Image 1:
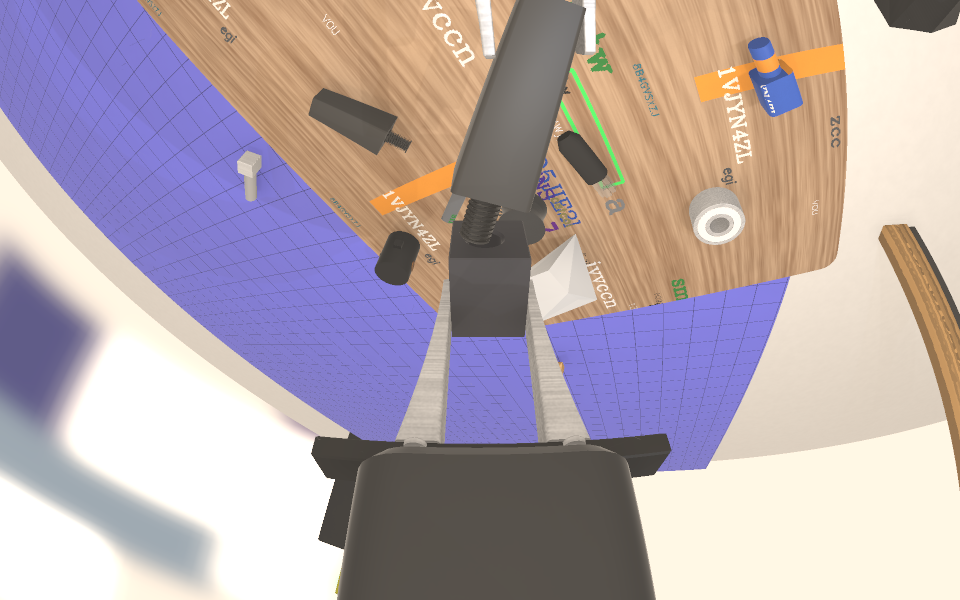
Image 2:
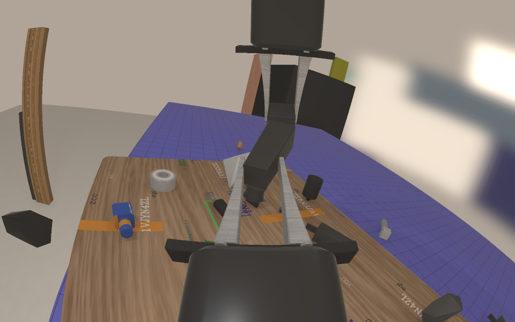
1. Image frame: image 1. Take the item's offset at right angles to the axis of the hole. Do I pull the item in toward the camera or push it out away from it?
Push it out away from the camera, 6 mm.
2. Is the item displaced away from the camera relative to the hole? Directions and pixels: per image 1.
No
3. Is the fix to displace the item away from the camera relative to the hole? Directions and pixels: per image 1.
Yes
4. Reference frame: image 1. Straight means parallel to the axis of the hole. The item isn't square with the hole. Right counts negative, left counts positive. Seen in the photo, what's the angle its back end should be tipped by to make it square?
16°
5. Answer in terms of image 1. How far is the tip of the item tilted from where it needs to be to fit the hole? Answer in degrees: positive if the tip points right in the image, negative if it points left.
-16°
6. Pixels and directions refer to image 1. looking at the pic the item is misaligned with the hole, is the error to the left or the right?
to the left
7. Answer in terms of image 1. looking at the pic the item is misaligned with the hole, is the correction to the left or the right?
to the right
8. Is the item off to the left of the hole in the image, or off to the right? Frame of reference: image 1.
It's off to the left.
